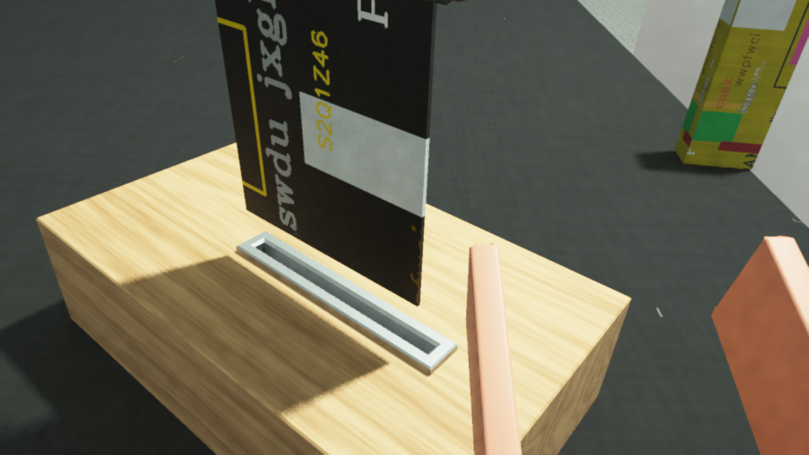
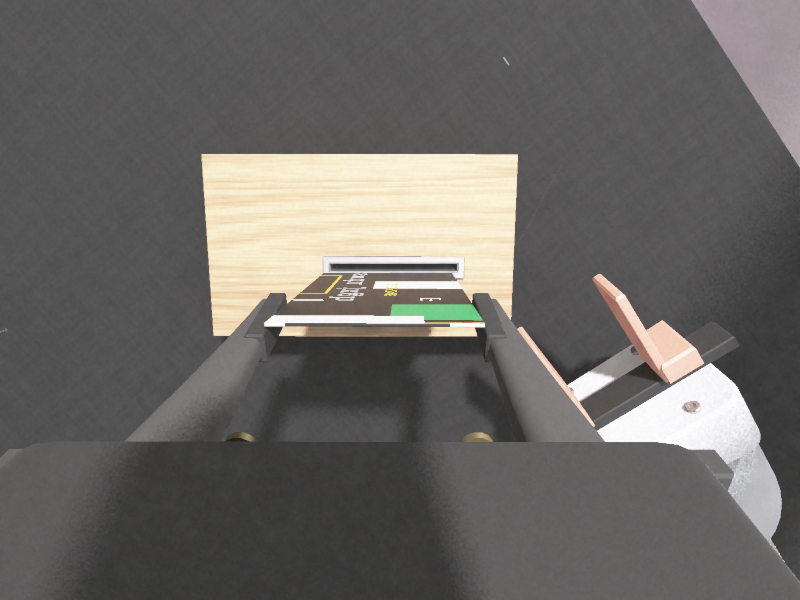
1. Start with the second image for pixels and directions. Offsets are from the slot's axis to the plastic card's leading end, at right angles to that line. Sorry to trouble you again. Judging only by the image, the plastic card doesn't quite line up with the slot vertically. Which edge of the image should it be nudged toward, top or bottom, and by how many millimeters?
Top, 1.6 mm
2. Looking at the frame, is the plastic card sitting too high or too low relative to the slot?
Too low
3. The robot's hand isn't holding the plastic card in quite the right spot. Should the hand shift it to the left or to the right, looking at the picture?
It should shift it to the right.
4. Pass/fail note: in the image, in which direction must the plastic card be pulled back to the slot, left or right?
Right
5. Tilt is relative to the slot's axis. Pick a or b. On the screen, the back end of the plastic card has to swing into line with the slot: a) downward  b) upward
b
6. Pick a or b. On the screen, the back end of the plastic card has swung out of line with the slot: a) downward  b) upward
a
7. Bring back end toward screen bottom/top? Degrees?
Toward screen top, 2°
